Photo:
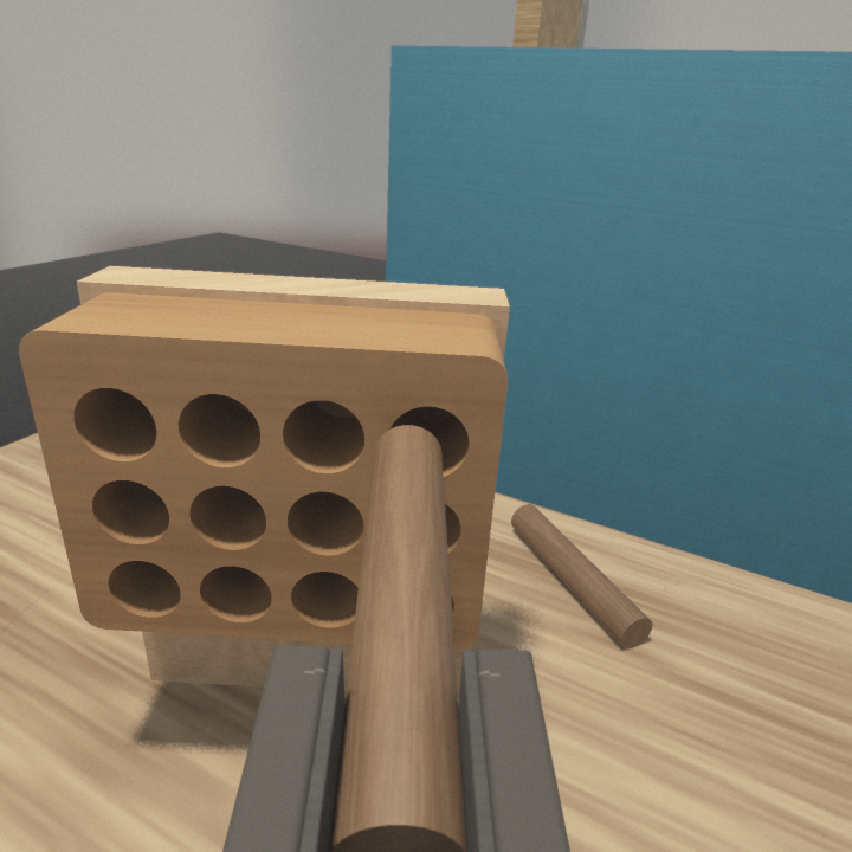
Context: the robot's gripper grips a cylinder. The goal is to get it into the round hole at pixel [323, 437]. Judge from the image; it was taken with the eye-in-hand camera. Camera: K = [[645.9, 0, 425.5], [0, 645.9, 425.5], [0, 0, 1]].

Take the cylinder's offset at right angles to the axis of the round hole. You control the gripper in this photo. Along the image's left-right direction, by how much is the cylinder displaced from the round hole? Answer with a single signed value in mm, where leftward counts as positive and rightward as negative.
-19.0 mm
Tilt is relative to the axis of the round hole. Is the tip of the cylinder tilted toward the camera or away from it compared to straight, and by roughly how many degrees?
Toward the camera, 2°
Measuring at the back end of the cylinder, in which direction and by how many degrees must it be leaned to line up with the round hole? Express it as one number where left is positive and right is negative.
+3°
